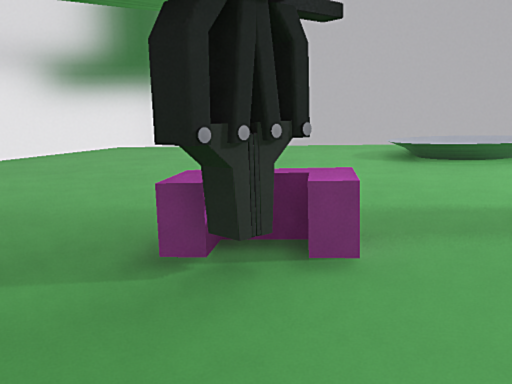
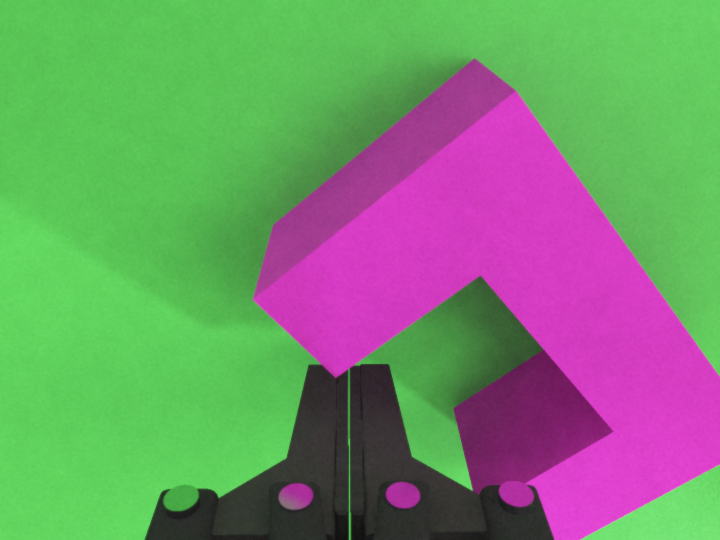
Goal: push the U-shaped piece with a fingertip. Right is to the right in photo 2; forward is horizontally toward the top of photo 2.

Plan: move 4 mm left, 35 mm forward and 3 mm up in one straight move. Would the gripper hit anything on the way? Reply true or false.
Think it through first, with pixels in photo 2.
Path of the gripper's tip: [349, 401] to [323, 239]
Height above the table: 12 mm to 15 mm
After 9 mm, a finger hits the U-shaped piece at [337, 339].
Answer: true

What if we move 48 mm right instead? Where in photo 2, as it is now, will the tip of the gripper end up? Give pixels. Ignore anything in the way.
[602, 398]
